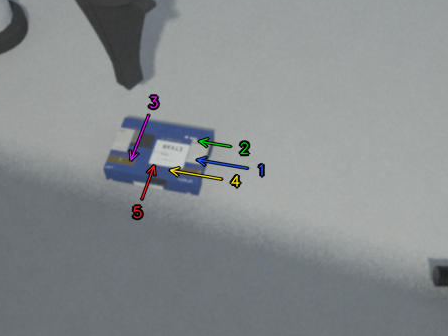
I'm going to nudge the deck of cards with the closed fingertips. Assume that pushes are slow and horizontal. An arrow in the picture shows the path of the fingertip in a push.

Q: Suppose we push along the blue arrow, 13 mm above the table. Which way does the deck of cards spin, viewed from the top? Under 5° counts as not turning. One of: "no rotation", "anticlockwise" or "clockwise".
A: no rotation
